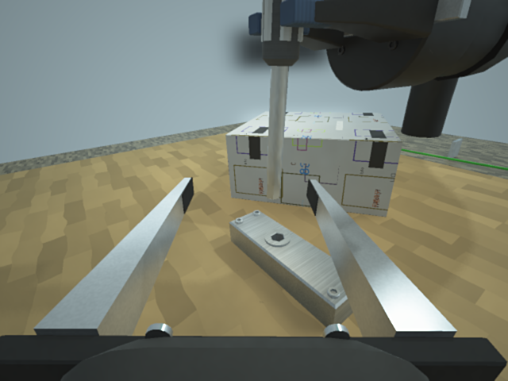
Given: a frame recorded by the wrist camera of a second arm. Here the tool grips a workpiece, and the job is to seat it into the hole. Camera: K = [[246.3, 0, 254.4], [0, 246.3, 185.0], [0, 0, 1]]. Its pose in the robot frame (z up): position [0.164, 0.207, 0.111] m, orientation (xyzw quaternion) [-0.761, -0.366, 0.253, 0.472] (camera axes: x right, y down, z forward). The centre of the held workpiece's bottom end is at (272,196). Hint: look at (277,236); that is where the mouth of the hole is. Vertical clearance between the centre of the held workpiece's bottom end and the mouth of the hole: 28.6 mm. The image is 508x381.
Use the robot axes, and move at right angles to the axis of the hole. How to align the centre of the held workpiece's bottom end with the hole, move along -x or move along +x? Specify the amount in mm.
+x, 4 mm
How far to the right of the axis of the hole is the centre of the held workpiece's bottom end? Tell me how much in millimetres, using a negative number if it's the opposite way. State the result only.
-3
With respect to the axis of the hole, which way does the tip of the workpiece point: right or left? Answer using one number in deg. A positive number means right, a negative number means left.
-3
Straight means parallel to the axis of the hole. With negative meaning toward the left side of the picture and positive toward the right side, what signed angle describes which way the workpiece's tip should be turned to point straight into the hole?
+3°
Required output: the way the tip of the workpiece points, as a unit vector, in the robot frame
[-0.06, -0.02, -1.00]
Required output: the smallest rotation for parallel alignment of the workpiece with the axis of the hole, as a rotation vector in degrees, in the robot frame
[1, -4, 0]
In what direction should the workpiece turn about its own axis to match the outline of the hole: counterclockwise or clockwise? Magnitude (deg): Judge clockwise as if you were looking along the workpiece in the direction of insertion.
Hard to tell from this view: probably between 6° clockwise and 23° counterclockwise. I'd look again from closer, or from another side.
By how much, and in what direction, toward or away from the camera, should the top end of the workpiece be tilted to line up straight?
2° away from the camera
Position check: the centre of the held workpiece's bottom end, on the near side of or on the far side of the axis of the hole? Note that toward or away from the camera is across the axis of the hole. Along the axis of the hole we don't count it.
far side
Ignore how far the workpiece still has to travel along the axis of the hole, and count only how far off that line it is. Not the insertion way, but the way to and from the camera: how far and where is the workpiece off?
2 mm too far from the camera
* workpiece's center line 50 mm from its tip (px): (277,113)
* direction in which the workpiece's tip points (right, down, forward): [-0.02, 0.89, 0.46]
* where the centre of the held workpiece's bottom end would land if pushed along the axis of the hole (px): (272,234)
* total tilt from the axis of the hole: 4°
